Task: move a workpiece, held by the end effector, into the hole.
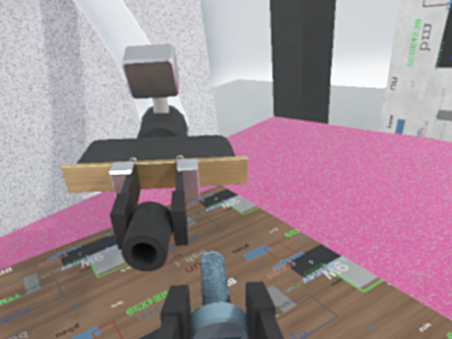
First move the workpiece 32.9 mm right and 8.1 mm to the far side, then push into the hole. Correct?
No. That move goes the wrong way. Swing the workpiece's rear end 3 degrees left, pivoting on its tip. Shift the workpiece 32.9 mm left and 8.1 mm to the far side. Then push it straight in.
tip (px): (211, 261)
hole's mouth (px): (144, 254)
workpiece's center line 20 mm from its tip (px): (214, 288)
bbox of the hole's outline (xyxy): [130, 242, 158, 264]
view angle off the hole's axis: 35 degrees
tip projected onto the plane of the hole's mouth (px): (211, 249)
